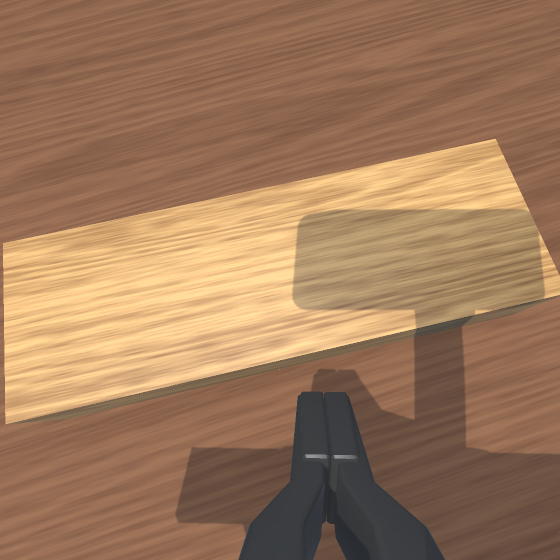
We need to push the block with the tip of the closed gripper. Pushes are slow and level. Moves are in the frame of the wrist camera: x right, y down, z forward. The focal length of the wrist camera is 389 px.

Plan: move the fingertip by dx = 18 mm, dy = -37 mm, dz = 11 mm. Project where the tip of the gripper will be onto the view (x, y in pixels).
(377, 287)

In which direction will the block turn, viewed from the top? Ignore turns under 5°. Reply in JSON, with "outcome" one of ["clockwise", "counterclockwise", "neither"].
{"outcome": "counterclockwise"}

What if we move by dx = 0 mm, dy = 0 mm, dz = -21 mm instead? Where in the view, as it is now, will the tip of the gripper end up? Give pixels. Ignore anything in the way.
(332, 457)
